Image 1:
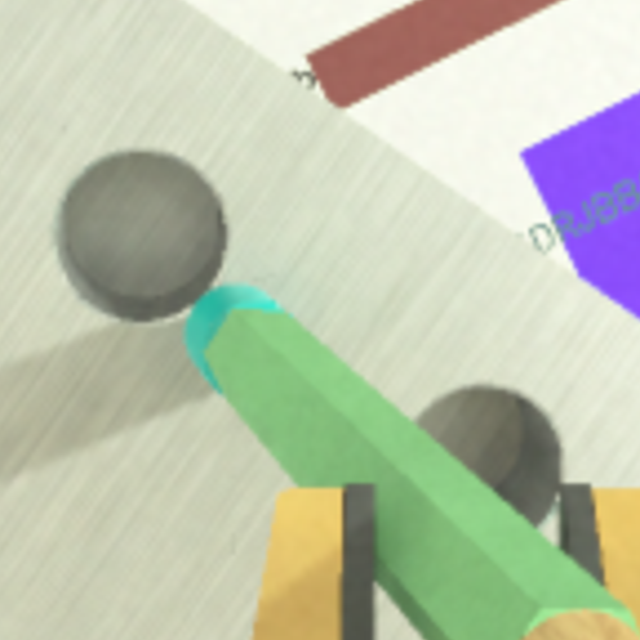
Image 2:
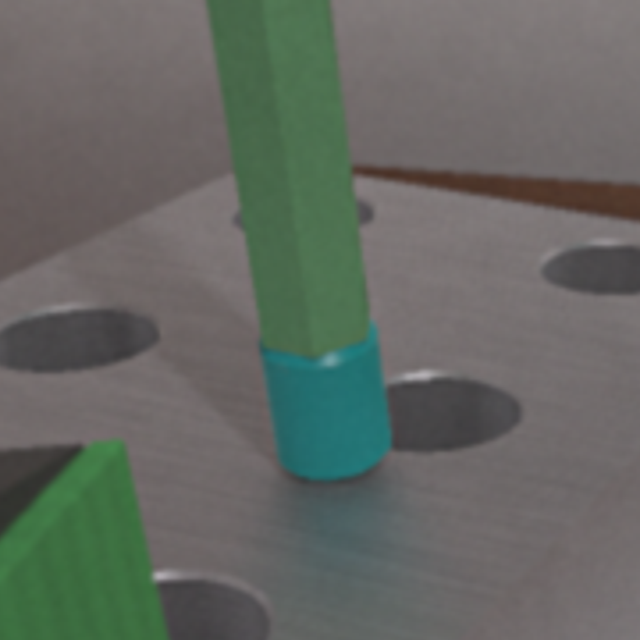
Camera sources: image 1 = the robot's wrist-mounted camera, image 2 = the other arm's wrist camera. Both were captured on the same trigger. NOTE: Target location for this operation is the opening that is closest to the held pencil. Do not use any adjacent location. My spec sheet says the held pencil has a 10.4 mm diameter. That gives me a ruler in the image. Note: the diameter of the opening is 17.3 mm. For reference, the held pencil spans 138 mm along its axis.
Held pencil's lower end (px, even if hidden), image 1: (233, 332)
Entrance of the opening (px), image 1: (141, 237)
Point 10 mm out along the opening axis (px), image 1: (141, 243)
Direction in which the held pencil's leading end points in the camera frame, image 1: [-0.27, -0.17, 0.95]
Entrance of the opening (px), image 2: (433, 410)
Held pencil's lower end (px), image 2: (335, 454)
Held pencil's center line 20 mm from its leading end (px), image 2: (308, 267)
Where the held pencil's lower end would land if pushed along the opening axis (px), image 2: (336, 461)
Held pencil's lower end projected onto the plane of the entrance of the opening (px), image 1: (233, 331)
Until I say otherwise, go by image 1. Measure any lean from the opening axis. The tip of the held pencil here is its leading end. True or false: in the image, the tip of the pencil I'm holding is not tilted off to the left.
False
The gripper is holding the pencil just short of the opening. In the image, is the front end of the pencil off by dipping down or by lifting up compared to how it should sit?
up
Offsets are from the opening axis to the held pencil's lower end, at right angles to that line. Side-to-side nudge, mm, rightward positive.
-9.2 mm
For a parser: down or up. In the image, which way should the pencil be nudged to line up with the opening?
up
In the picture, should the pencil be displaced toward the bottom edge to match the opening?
No
